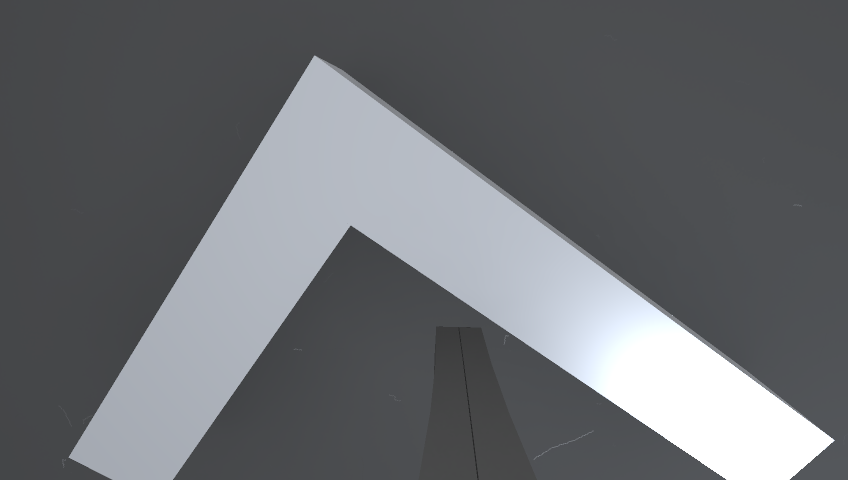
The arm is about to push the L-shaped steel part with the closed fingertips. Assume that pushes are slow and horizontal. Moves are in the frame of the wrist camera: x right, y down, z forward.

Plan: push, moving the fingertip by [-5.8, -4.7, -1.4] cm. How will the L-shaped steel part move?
It slides along with almost no turn.

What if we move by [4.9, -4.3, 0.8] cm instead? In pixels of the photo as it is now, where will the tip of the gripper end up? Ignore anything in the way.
[645, 163]

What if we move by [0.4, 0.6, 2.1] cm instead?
[467, 341]
